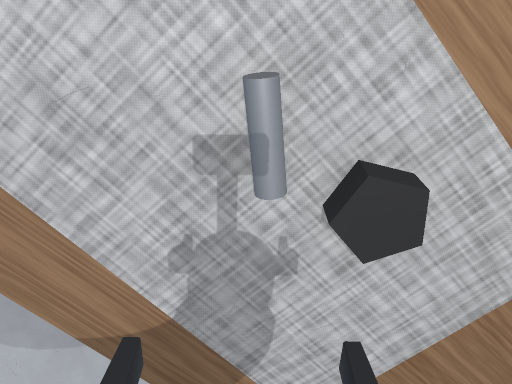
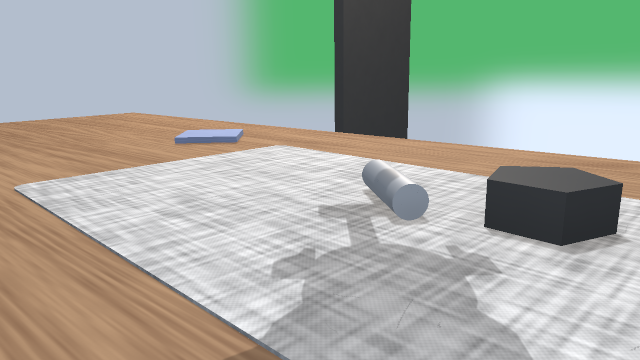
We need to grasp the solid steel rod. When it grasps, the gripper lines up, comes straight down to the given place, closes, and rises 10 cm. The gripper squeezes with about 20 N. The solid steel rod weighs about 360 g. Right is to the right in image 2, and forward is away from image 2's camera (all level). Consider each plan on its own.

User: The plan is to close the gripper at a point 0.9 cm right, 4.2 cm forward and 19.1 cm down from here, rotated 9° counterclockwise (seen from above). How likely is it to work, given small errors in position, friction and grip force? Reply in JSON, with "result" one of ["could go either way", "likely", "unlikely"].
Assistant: {"result": "likely"}

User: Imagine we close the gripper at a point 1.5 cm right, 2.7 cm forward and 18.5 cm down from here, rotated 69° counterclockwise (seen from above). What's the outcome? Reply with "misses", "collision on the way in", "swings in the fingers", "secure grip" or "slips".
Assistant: collision on the way in

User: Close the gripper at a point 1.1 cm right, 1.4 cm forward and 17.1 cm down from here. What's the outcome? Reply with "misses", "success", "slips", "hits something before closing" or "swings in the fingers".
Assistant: misses

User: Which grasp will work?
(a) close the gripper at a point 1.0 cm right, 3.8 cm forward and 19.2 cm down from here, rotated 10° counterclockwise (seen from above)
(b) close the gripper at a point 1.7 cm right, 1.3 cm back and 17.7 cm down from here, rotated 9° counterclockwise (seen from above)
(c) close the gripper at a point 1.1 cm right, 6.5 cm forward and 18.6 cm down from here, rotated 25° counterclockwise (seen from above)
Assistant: (a)

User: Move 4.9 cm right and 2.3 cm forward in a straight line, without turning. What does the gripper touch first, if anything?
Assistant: Nothing

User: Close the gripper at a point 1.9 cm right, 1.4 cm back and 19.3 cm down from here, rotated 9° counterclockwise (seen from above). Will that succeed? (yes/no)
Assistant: yes

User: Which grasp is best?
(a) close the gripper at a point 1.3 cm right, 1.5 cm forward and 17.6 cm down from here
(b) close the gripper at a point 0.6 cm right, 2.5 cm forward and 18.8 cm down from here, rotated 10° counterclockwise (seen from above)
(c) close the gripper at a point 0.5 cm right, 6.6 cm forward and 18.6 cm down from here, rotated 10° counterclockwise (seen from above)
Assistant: (b)
